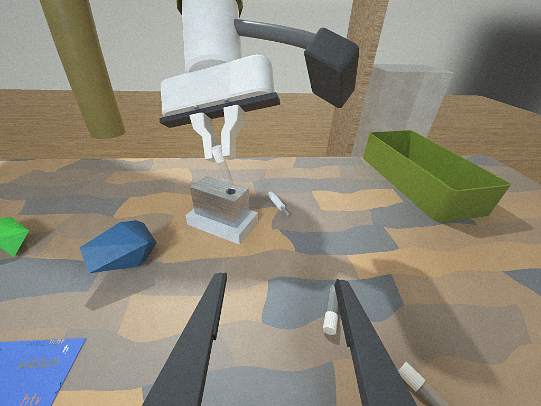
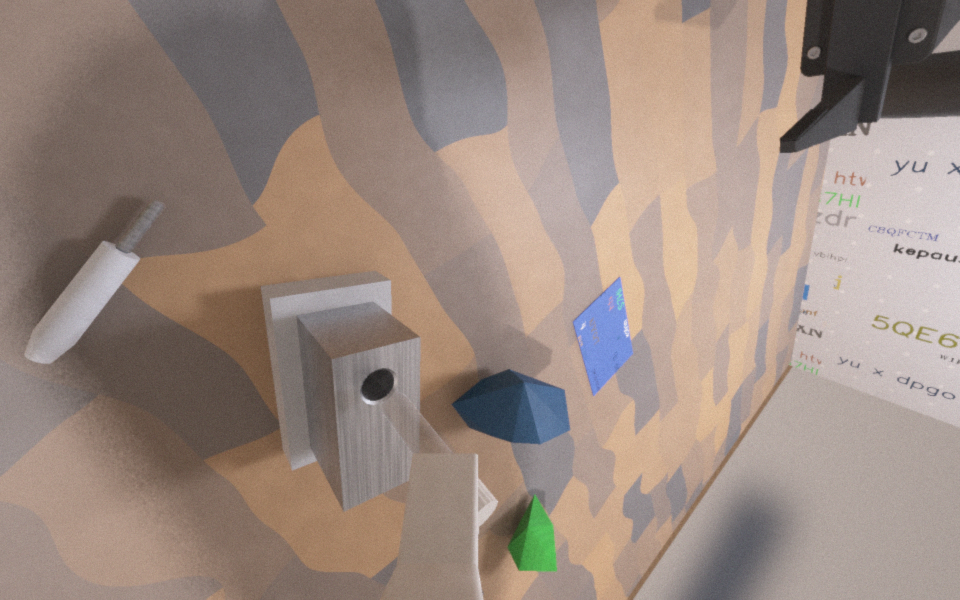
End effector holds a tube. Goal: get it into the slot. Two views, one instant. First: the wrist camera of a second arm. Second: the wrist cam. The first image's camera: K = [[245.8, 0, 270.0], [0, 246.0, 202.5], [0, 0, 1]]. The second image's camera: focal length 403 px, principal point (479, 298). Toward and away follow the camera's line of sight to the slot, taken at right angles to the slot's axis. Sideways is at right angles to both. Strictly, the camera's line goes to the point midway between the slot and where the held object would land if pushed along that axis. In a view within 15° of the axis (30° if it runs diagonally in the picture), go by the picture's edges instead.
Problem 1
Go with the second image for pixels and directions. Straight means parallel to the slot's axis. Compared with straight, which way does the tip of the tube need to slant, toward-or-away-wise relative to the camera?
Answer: Away from the camera
